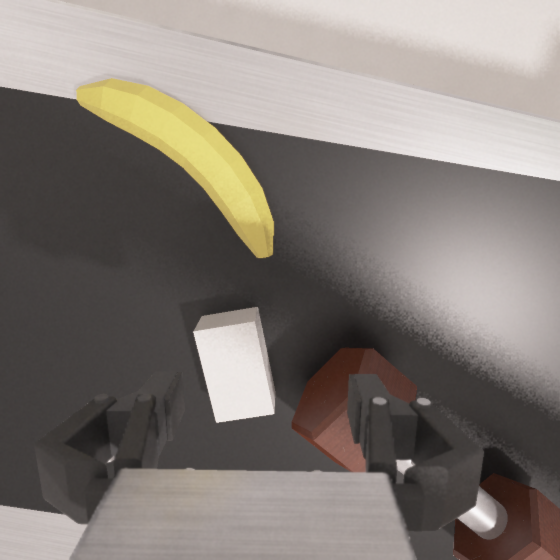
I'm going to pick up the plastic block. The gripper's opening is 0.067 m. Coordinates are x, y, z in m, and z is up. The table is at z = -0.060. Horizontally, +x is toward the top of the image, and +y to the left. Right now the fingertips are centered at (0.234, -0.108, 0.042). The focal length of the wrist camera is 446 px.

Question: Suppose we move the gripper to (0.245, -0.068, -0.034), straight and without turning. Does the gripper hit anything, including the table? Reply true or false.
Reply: false

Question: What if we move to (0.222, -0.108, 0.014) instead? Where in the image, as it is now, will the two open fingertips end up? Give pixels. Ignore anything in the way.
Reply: (198, 383) and (339, 385)

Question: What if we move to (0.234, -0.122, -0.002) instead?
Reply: (231, 346) and (365, 348)

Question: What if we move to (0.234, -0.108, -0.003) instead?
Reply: (204, 345) and (336, 347)

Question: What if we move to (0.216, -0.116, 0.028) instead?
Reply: (209, 412) and (359, 414)

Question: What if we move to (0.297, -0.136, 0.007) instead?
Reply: (256, 225) and (407, 226)

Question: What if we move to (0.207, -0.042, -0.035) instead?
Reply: (105, 364) and (217, 365)

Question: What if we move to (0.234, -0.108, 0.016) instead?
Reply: (196, 362) and (340, 364)

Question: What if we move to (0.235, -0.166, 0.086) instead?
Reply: (337, 462) and (554, 466)
